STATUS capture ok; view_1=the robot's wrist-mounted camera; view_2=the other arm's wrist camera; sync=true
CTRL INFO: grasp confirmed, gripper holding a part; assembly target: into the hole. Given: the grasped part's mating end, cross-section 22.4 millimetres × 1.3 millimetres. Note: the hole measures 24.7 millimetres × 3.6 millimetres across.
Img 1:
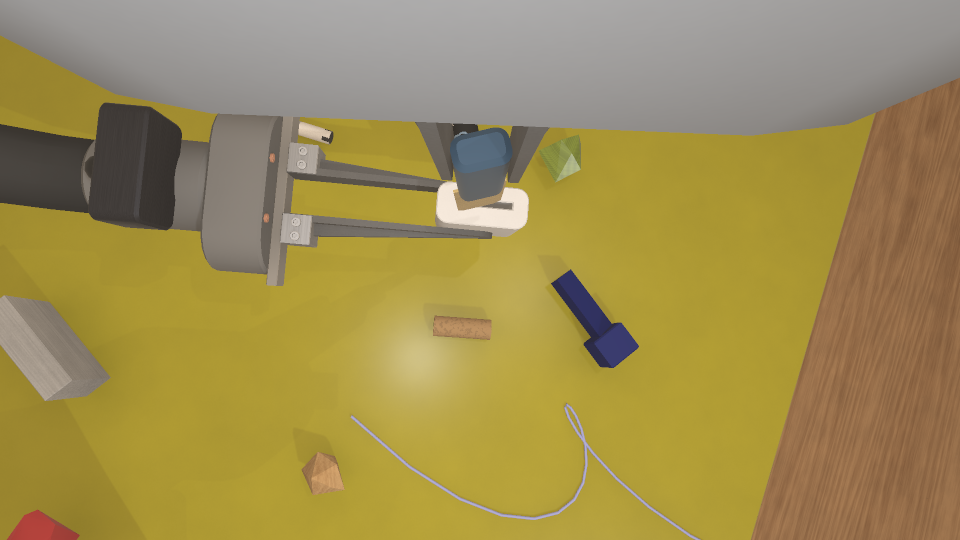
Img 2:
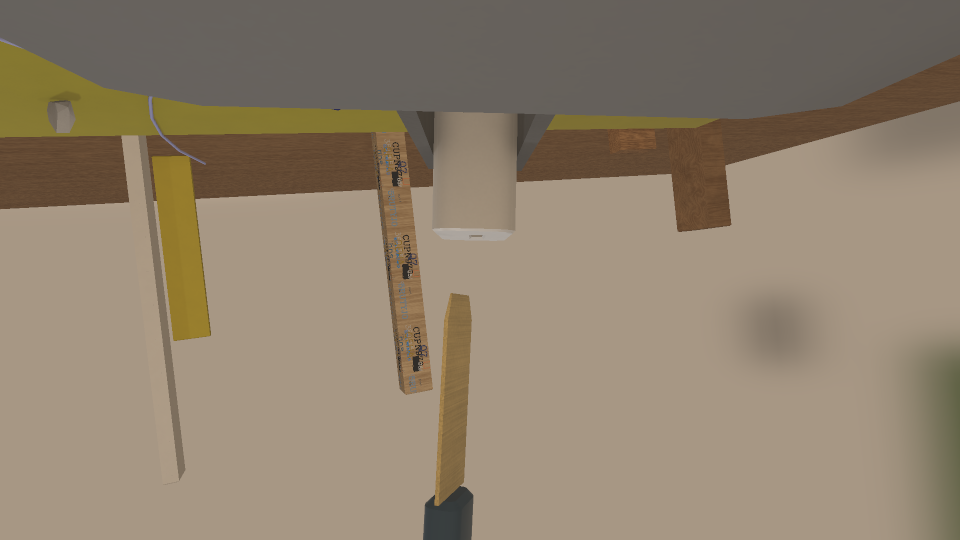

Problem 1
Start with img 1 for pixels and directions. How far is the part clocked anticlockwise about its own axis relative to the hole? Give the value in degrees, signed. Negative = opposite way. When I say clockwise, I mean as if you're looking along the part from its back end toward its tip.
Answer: +18
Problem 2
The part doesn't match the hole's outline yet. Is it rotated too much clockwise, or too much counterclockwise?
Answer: It's rotated too much counterclockwise.
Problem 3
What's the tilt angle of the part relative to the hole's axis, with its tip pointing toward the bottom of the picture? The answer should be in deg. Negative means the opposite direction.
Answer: -1
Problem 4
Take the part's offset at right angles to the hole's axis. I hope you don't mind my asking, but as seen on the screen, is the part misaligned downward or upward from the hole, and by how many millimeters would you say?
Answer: Downward, 4.3 mm
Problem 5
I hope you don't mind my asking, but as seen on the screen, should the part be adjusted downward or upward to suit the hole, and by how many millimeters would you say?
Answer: Upward, 4.3 mm
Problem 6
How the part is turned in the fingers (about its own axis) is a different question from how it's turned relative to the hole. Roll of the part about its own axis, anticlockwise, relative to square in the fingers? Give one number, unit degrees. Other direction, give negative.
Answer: +16
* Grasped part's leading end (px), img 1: (479, 206)
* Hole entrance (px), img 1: (490, 204)
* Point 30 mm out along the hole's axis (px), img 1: (497, 194)
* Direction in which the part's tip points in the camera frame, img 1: [-0.01, 0.02, 1.00]
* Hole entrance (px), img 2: (477, 237)
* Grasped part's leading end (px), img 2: (460, 294)
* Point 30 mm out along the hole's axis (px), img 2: (475, 328)
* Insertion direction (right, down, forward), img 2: [0.02, -1.00, -0.01]
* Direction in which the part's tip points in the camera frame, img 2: [0.05, -1.00, 0.08]
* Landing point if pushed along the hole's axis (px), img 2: (461, 235)
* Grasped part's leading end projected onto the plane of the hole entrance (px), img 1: (475, 211)
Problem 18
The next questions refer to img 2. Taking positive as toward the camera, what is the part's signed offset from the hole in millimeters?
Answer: +8.0 mm
